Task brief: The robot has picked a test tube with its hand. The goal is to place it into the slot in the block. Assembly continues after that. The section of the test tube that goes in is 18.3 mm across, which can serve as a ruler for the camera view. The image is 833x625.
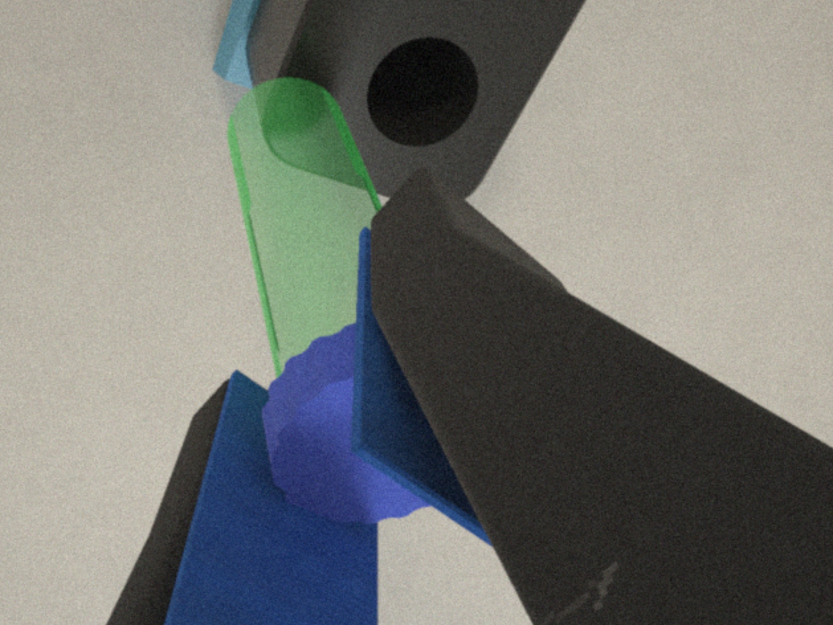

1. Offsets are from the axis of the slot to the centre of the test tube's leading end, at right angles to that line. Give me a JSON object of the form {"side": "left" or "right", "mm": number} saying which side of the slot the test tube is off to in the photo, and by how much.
{"side": "left", "mm": 22.6}
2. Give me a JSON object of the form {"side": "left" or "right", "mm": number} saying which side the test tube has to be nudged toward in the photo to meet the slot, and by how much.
{"side": "right", "mm": 22.6}
